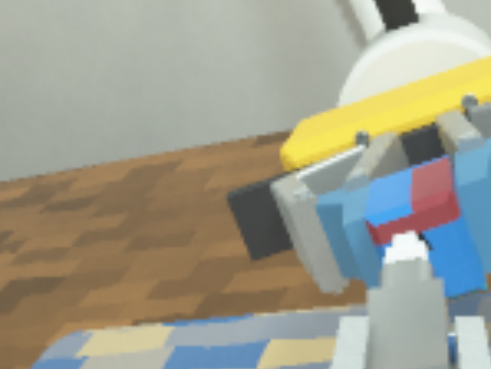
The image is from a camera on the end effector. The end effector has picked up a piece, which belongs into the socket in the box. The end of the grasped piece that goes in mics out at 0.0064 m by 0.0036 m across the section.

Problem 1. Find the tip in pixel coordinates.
(405,241)

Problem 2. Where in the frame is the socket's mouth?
(413,245)

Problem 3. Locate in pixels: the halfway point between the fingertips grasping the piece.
(411,337)

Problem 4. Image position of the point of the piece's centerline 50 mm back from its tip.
(410,355)

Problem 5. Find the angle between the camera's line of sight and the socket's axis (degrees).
20°

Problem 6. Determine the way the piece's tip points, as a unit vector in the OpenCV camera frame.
[-0.02, -0.17, 0.98]

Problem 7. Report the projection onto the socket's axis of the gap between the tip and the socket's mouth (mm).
11 mm

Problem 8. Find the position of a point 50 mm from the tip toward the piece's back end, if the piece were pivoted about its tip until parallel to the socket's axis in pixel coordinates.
(397,365)

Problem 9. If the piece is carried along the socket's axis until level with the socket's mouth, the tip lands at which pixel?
(407,224)

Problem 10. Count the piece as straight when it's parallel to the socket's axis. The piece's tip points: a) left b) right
a

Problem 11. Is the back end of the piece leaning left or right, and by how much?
Right, 2°

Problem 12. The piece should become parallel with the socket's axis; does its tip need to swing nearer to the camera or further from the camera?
Nearer

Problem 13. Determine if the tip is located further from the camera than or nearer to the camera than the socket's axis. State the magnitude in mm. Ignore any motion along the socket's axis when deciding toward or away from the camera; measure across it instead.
Nearer, 4 mm

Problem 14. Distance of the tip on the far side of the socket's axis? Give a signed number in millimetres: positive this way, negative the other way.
-4
